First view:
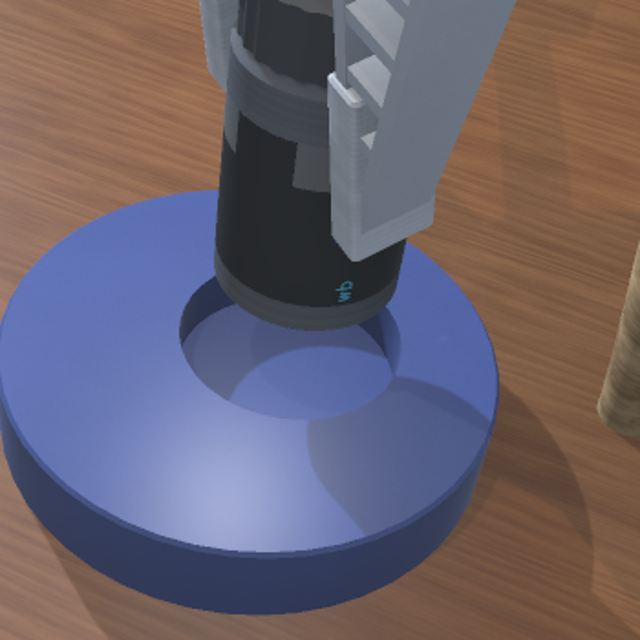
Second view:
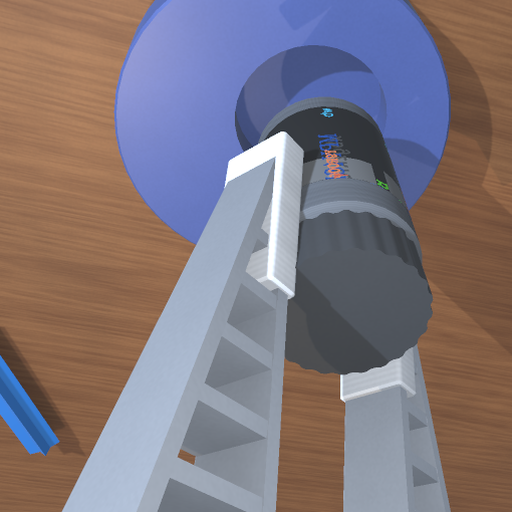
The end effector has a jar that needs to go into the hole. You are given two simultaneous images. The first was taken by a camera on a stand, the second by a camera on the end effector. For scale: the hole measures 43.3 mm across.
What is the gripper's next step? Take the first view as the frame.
It's lined up and straight, so guide it straight in.
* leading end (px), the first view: [304, 273]
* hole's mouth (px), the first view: [290, 334]
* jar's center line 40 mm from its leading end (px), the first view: [329, 93]
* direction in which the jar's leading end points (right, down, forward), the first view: [-0.05, 0.75, 0.66]
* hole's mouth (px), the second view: [311, 120]
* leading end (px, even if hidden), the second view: [320, 154]
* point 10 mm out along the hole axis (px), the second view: [313, 137]
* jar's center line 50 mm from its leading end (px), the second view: [340, 271]
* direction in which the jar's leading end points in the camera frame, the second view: [-0.05, -0.62, 0.78]
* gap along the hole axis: 0.0174 m
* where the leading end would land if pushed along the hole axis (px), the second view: [314, 124]
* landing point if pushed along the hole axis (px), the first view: [294, 340]
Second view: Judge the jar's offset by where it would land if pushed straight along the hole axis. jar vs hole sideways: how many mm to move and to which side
0.8 mm, left
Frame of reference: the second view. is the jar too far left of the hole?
no
